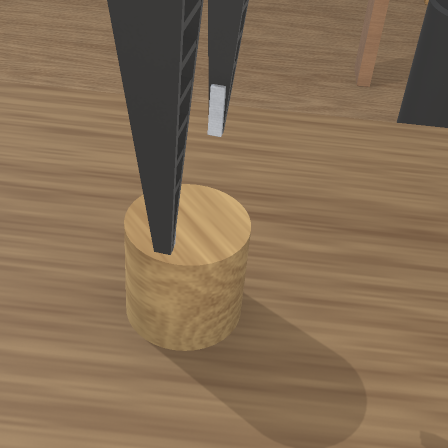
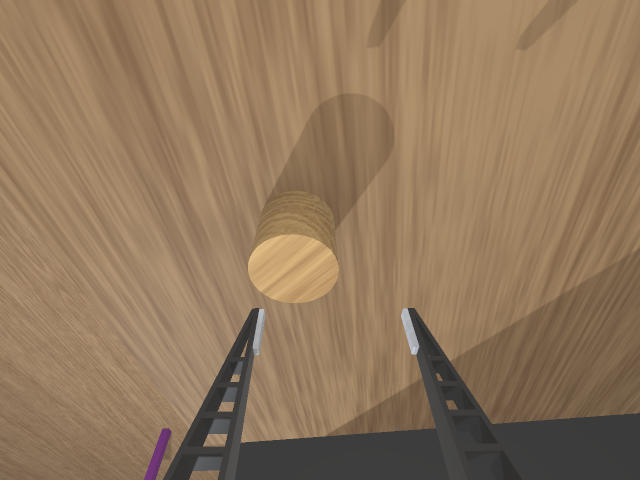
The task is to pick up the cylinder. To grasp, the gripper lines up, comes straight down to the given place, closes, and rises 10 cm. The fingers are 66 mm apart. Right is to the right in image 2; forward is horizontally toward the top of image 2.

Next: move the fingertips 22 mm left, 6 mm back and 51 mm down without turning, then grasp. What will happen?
It's held firmly, and lifts cleanly.

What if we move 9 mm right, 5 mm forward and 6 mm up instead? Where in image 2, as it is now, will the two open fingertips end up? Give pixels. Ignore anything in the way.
(281, 315) and (425, 315)

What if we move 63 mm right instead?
(396, 310) and (531, 310)

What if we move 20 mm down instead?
(270, 283) and (394, 283)

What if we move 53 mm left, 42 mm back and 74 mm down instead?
(211, 275) and (300, 275)

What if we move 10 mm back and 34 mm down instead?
(273, 278) and (386, 278)

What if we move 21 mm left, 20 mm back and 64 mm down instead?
(248, 260) and (345, 260)

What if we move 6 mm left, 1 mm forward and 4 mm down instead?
(254, 305) and (389, 305)

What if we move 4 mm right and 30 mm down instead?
(279, 270) and (397, 270)
